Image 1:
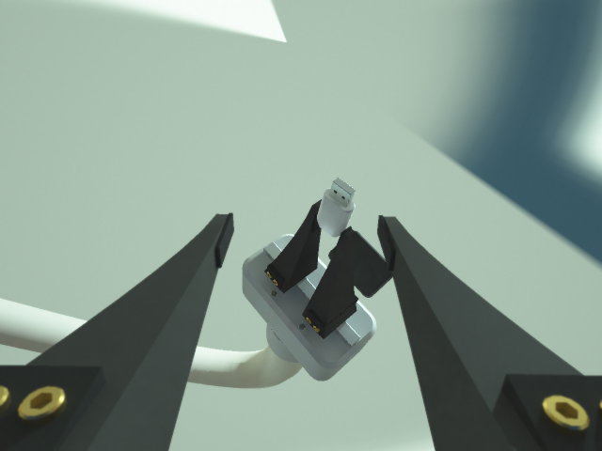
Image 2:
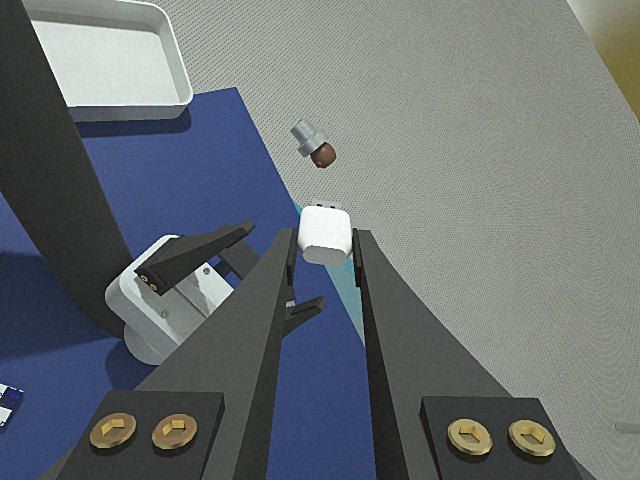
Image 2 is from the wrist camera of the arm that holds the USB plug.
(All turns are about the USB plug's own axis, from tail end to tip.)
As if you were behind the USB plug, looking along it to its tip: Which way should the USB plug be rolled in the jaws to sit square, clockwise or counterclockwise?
counterclockwise
